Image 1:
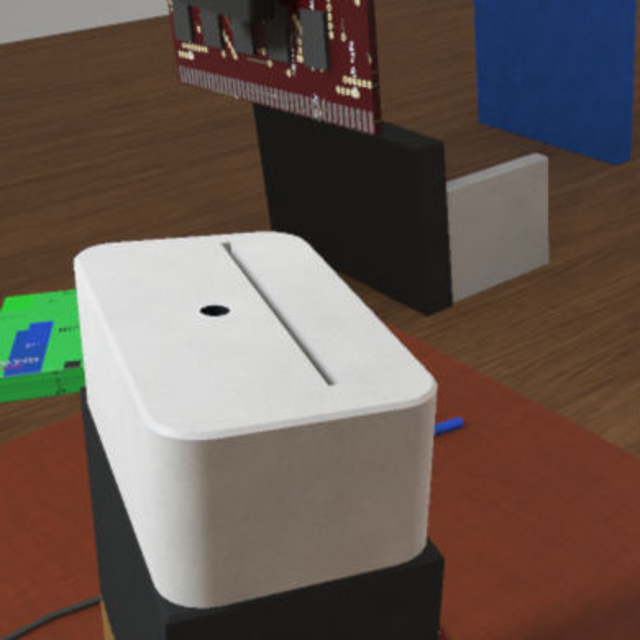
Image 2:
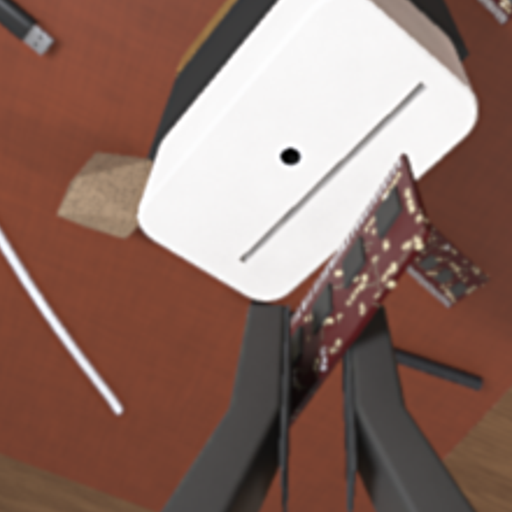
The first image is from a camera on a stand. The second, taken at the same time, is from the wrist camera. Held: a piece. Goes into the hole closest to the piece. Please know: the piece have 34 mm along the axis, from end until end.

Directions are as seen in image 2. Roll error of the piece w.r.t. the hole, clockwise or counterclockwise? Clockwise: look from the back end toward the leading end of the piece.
counterclockwise
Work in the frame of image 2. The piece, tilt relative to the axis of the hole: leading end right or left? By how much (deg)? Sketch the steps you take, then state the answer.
Leading end at x=316, y=286
30 mm back along its center line: x=318, y=369
If it were straight, that would be at x=318, y=381
The difference has a component of 1.0 px right
At about 4.77 px/mm, that's 1.0 / 4.77 = 0.2 mm
Its back end leans asin(0.2 / 30) = 0° that way
Final answer: 0°
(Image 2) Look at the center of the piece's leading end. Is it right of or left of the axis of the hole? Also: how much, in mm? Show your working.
Leading end at x=316, y=286, hole at x=324, y=181
Gap along the axis ≈ 45.6 mm
Pushed straight in, it lands at x=315, y=183
Its miss has a component of 9.4 px left
Scale that way ≈ 3.35 px/mm
Offset = 9.4 / 3.35 = 2.8 mm
Final answer: 2.8 mm left
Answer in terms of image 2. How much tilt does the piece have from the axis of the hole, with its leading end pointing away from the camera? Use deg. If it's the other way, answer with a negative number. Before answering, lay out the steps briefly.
If it were straight, the piece would be seen about 42° from end-on
It's seen about 35° from end-on
Its back end leans 42 - 35 = 7° towards the camera, so its leading end points away from the camera
Final answer: 7
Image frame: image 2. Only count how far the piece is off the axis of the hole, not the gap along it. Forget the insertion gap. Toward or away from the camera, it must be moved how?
Toward the camera
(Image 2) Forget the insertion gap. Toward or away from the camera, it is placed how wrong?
Too far away from the camera
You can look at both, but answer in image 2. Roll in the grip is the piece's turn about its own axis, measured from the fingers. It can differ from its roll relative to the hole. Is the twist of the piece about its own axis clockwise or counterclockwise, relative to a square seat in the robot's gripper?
clockwise
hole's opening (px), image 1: x=273, y=304
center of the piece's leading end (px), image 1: x=268, y=105
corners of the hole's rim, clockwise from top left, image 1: x=220, y=243, x=231, y=243, x=340, y=382, x=327, y=384
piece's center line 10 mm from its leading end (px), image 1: x=262, y=54
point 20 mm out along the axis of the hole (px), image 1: x=272, y=220
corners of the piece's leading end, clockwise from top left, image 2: x=397, y=158, x=403, y=161, x=251, y=390, x=245, y=388
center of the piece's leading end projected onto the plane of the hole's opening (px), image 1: x=270, y=309
